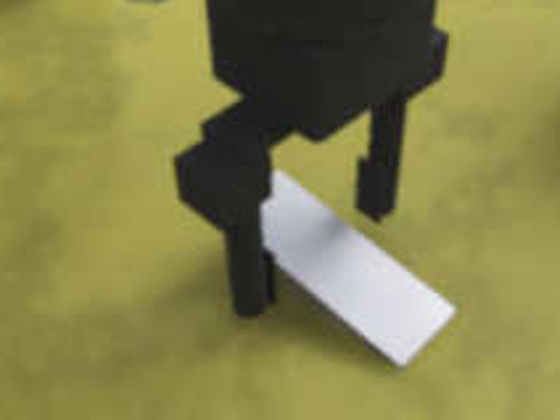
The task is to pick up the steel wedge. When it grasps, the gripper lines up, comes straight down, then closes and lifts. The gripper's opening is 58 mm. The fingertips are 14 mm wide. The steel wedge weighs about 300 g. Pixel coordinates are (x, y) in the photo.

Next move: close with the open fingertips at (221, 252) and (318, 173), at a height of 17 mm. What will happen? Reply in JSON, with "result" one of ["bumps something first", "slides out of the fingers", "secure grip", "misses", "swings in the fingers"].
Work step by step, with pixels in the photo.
Way in: clear.
The fingers overlap it by 3 mm from their tips.
Width at the pads: 34 mm
Once gripped, the pads press on it head-on.
Weight: about 300 g
Center of mass: (314, 256), 23 mm horizontally from the middle of where it's gripped
The pads can hold that.
Answer: {"result": "secure grip"}
